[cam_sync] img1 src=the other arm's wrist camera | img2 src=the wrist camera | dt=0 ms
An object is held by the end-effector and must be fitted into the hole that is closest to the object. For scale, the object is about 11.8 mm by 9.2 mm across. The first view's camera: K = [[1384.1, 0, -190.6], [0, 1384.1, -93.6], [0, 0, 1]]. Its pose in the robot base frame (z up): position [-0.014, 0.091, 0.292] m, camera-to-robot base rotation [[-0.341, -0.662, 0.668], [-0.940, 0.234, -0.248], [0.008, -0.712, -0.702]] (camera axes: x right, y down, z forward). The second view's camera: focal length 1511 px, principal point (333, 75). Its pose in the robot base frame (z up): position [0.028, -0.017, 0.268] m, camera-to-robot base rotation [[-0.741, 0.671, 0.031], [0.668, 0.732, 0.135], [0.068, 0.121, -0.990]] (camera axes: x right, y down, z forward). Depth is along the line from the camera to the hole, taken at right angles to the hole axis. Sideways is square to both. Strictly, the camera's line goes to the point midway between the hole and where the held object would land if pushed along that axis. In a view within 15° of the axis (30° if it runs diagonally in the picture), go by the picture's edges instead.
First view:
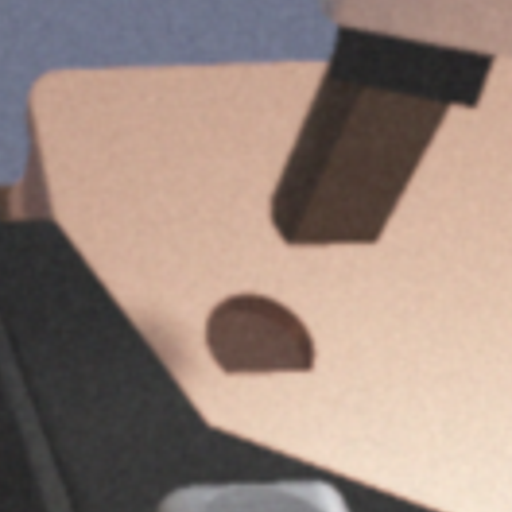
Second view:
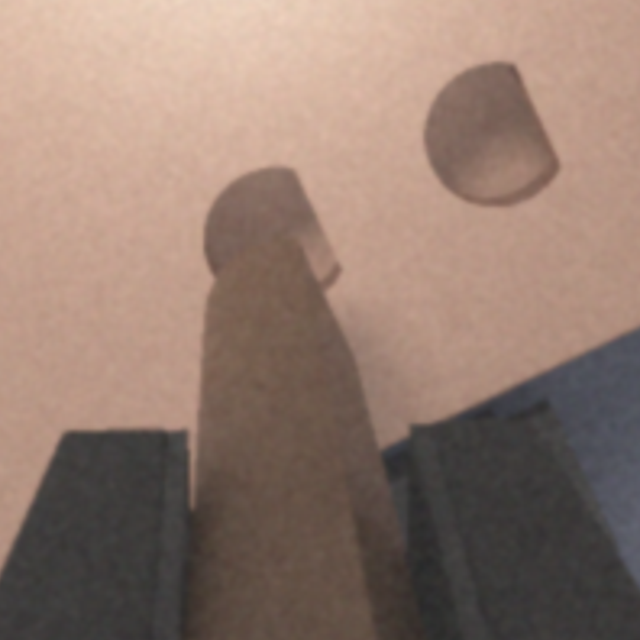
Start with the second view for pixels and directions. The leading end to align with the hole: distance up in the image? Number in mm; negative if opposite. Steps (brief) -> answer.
Leading end at (285, 317), hole at (276, 239)
Gap along the axis ≈ 27.1 mm
Pushed straight in, it lands at (274, 233)
Its miss has a component of 5.5 px up in the image
Scale that way ≈ 10.82 px/mm
Offset = 5.5 / 10.82 = 0.5 mm
Answer: -0.5
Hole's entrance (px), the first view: (259, 341)
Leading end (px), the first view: (322, 220)
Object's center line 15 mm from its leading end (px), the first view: (362, 138)
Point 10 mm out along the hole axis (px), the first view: (279, 300)
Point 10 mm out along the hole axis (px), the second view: (280, 266)
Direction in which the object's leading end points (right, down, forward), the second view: [-0.07, -0.12, 0.99]
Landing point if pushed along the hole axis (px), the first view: (264, 341)

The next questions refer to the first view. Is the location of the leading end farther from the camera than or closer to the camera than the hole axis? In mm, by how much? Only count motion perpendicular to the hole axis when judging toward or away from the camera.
0.4 mm farther

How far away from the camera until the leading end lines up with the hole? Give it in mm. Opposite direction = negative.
-0.4
